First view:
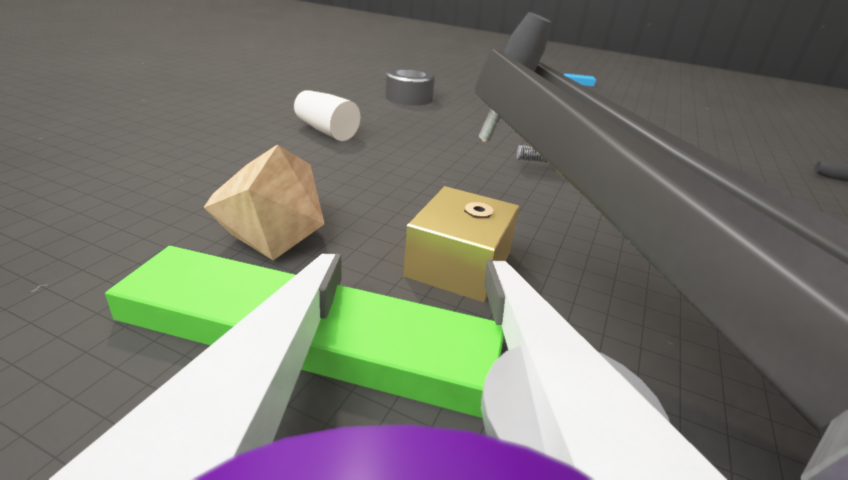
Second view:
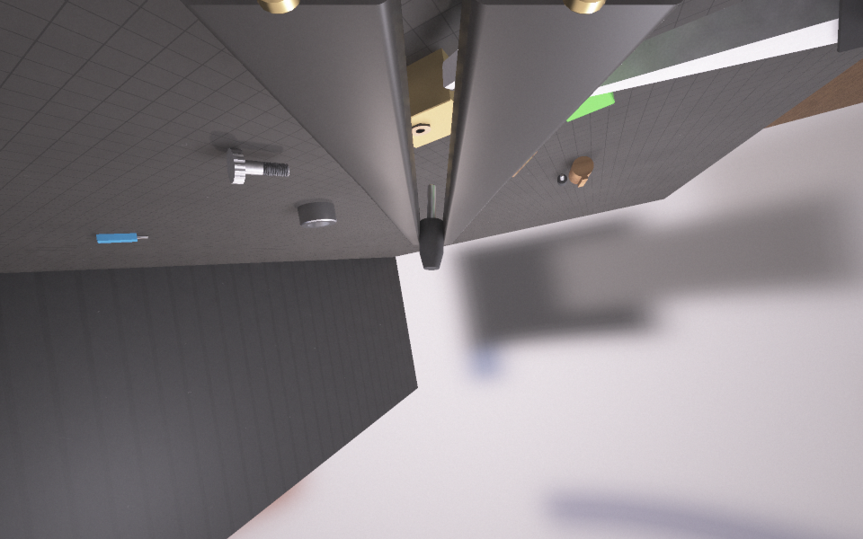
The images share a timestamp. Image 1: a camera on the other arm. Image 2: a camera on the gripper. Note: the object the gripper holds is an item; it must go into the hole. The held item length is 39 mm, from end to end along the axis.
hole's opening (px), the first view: (479, 209)
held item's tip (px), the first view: (483, 139)
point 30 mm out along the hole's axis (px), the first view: (492, 126)
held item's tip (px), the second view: (431, 185)
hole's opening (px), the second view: (420, 130)
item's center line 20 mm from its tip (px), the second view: (431, 226)
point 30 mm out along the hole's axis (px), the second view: (431, 195)
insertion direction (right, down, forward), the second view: [-0.17, -0.99, 0.02]
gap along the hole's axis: 25 mm
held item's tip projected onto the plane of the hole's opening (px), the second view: (422, 132)
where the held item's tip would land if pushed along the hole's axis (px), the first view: (473, 207)

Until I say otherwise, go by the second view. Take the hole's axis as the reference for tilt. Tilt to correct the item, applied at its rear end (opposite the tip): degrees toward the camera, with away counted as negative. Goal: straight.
-12°

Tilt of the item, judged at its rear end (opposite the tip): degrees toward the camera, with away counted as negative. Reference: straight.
12°

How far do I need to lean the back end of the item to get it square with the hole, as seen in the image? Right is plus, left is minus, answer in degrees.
9°

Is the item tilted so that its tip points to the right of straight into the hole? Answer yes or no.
yes

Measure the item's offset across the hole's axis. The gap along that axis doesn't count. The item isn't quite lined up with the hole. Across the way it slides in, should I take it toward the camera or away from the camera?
toward

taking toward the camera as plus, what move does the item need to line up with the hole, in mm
+2 mm
